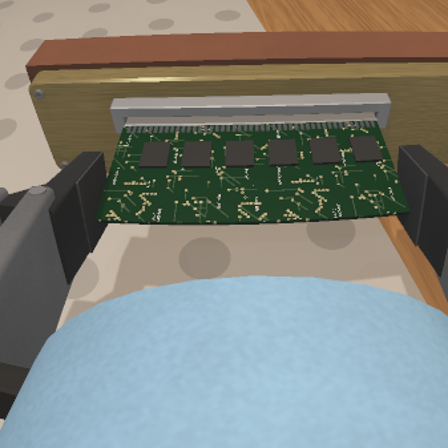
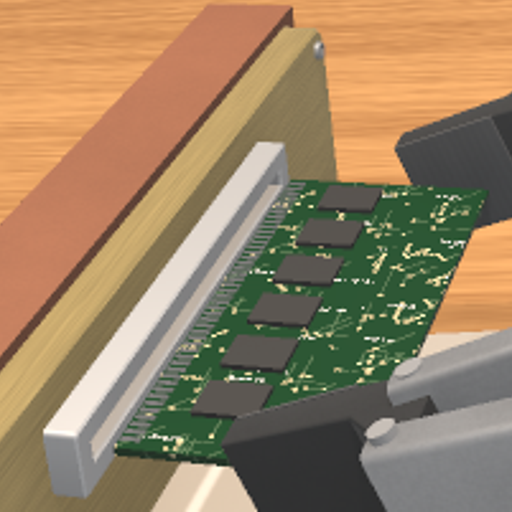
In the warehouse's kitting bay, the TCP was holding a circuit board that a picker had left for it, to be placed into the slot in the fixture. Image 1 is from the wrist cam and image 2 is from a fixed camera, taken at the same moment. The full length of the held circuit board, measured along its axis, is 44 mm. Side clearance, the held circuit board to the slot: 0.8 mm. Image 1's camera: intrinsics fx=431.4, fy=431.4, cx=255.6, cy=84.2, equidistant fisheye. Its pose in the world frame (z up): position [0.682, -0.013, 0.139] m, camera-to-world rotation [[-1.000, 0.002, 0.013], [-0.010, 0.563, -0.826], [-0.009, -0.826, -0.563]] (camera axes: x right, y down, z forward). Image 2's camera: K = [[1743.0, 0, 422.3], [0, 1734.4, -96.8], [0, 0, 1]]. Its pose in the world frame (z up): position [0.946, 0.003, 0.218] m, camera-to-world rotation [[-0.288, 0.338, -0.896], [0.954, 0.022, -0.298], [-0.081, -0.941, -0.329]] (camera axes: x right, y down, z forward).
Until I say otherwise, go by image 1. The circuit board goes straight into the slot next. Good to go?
Yes. It's lined up and straight, so slide it straight in.

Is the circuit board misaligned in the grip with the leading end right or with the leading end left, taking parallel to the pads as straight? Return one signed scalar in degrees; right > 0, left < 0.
0
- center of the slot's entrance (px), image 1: (250, 120)
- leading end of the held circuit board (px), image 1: (250, 125)
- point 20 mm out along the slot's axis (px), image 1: (251, 158)
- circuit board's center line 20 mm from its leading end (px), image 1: (251, 165)
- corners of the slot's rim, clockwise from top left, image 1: (125, 118), (375, 113), (374, 119), (127, 124)
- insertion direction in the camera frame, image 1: [-0.02, -0.56, 0.83]
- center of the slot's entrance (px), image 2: (199, 297)
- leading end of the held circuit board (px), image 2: (213, 299)
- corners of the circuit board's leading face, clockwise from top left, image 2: (287, 184), (287, 191), (119, 446), (118, 438)
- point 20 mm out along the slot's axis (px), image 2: (298, 304)
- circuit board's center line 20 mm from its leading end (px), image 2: (313, 307)
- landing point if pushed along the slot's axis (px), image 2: (199, 298)
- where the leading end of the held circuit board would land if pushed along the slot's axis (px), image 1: (250, 120)
